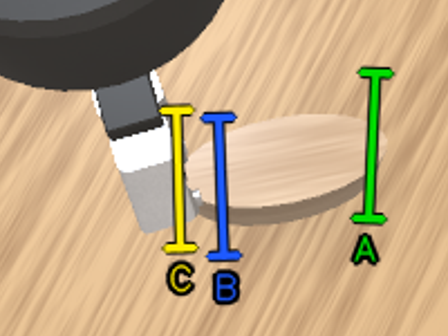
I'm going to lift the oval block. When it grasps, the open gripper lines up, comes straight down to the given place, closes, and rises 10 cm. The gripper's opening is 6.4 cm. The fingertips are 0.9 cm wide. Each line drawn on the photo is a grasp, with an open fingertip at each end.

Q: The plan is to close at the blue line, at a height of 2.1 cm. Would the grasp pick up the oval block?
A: Yes.
